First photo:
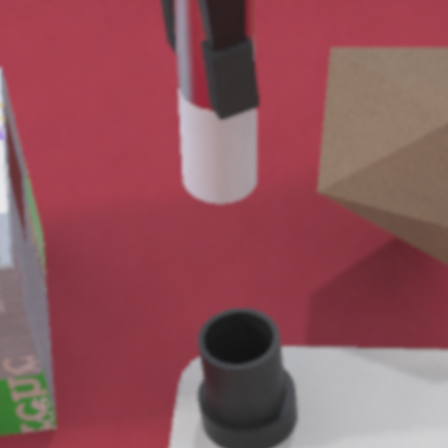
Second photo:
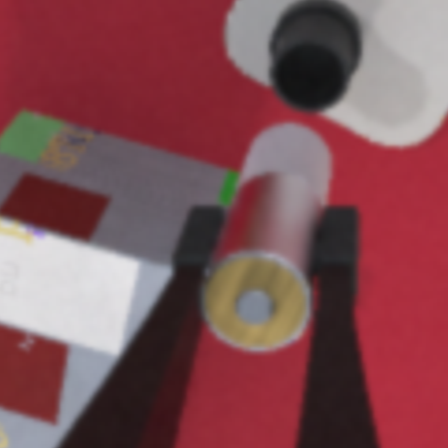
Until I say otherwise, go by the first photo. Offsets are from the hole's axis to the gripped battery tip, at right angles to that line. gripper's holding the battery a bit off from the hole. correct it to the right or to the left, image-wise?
to the left
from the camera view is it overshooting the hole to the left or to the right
to the right
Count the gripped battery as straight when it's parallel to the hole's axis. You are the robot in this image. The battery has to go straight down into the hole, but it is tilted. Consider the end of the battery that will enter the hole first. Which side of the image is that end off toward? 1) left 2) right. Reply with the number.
1
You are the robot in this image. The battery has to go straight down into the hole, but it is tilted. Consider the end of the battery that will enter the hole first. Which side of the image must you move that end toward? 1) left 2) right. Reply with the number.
2
